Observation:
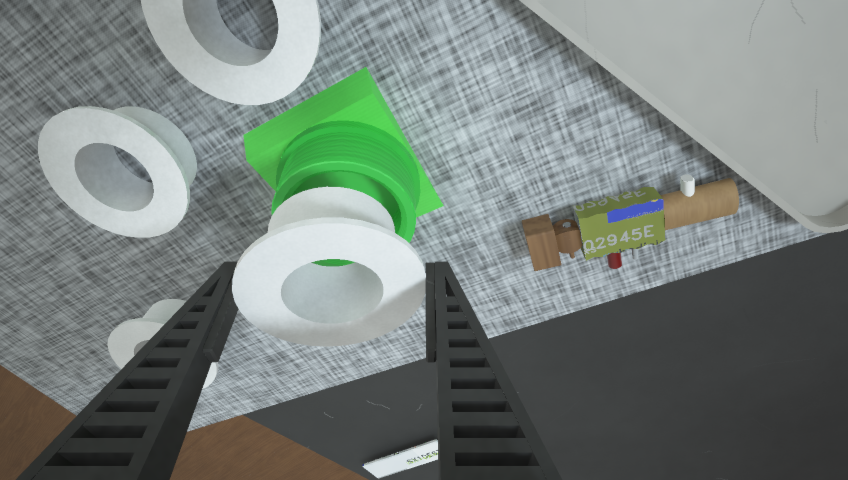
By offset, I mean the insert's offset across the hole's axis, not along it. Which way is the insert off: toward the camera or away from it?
Toward the camera, 12.0 mm.

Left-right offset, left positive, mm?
2.9 mm

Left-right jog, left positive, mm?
-2.9 mm

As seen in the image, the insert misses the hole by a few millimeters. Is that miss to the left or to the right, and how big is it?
To the left, 2.9 mm

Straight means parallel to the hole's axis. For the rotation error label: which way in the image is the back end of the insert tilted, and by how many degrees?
Right, 6°
